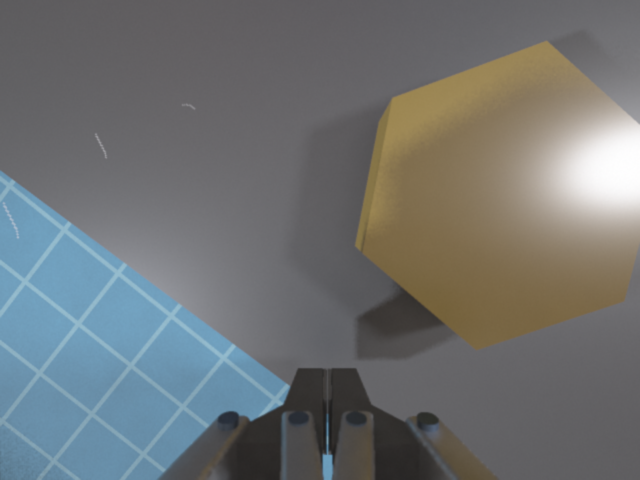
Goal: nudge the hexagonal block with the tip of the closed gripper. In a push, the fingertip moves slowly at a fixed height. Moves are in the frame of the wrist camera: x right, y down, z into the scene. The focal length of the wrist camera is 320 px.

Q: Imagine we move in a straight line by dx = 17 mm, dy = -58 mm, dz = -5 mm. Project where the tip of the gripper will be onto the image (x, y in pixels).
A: [384, 202]

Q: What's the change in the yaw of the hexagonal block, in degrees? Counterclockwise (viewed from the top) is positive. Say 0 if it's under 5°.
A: -26

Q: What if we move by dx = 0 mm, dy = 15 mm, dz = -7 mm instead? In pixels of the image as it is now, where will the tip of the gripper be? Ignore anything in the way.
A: [327, 457]

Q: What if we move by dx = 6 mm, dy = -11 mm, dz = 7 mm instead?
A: [343, 349]

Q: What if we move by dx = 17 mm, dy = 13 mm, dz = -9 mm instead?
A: [389, 454]
